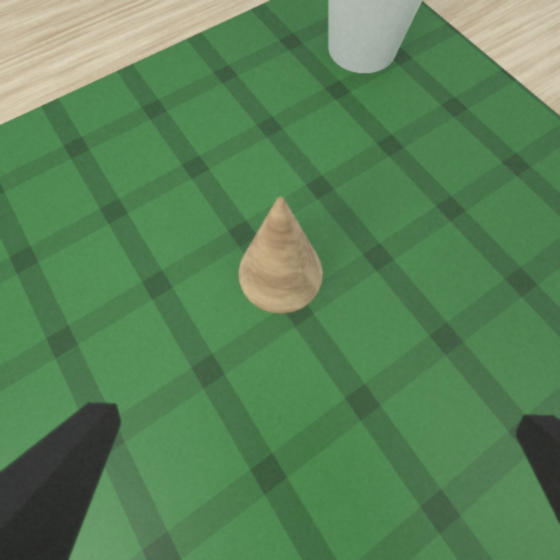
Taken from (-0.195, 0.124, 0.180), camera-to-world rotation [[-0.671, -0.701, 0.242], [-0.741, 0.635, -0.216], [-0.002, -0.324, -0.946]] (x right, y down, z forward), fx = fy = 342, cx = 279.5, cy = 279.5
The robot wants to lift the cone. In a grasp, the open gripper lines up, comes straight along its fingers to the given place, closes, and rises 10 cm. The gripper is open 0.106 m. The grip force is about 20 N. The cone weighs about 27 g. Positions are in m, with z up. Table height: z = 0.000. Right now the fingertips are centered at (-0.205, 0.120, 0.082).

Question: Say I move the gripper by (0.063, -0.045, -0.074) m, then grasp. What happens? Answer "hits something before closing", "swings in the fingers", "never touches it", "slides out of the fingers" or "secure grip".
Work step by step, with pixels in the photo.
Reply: Open fingertips: (186, 254) and (381, 259)
Their height above the table: 0.009 m
Way in: clear.
The fingers overlap it by 0.030 m from their tips.
Width at the pads: 0.042 m
Once gripped, the pads press on it about 20° from head-on.
Weight: about 27 g
Center of mass: (280, 259)
The pads can hold that.
Answer: secure grip

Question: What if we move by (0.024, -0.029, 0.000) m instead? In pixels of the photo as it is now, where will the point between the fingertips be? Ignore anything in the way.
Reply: (330, 283)

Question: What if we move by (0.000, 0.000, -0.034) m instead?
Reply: (308, 412)

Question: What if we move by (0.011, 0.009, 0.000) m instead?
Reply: (265, 410)

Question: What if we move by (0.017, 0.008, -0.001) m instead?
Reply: (254, 388)

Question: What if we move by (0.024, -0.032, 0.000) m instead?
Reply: (338, 277)

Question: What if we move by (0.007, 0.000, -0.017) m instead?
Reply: (297, 398)
